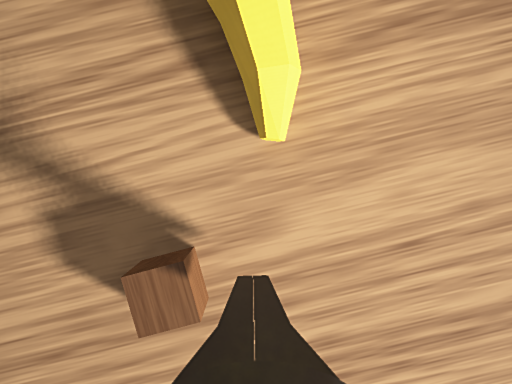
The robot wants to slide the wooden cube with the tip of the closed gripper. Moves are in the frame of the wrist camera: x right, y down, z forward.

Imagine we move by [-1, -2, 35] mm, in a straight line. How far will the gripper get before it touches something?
About 18 mm

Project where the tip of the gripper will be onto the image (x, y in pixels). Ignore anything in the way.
[252, 258]
